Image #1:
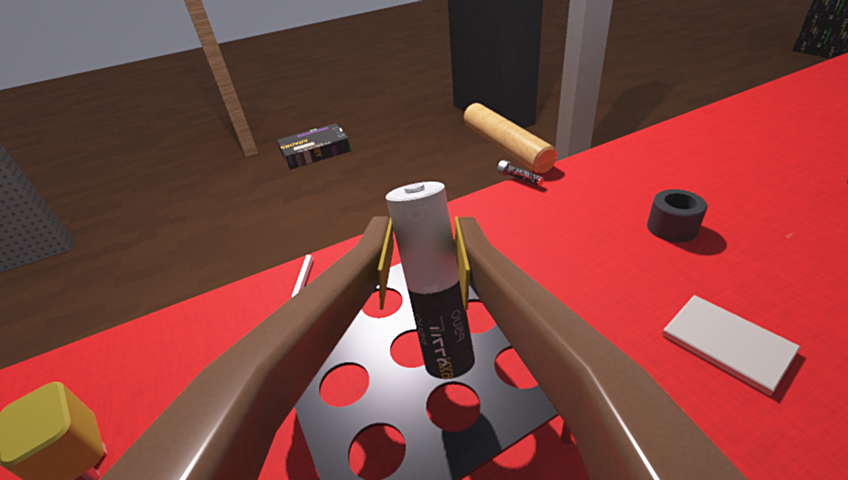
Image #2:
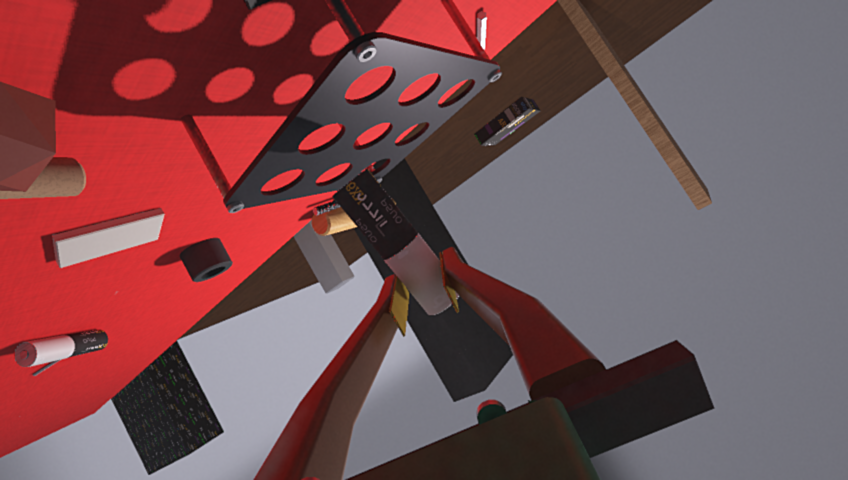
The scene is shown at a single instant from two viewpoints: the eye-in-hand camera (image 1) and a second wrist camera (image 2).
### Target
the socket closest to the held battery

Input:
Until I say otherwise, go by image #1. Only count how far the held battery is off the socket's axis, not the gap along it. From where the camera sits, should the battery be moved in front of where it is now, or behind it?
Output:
in front
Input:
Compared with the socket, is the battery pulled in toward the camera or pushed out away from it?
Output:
Pushed out
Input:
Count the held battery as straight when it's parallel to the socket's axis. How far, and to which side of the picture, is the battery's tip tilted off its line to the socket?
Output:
4.8° to the right
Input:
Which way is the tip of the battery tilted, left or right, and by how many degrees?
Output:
Right, 4.8 degrees
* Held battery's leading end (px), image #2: (349, 181)
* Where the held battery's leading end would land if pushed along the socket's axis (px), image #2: (327, 143)
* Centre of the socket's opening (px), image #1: (453, 405)
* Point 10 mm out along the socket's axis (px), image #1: (451, 390)
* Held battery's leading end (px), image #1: (450, 363)
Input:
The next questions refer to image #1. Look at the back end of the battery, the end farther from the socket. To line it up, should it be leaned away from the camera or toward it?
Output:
Toward it
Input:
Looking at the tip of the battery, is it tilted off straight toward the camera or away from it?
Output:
Toward
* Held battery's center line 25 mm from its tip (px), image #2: (387, 229)
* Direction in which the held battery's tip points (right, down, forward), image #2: [-0.60, -0.77, -0.20]
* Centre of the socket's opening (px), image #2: (322, 139)
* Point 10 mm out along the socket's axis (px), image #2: (334, 160)
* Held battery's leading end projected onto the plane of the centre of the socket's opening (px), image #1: (452, 391)
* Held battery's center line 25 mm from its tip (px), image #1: (437, 302)
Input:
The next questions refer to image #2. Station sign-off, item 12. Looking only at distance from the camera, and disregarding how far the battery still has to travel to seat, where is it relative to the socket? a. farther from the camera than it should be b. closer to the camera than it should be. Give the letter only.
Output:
a
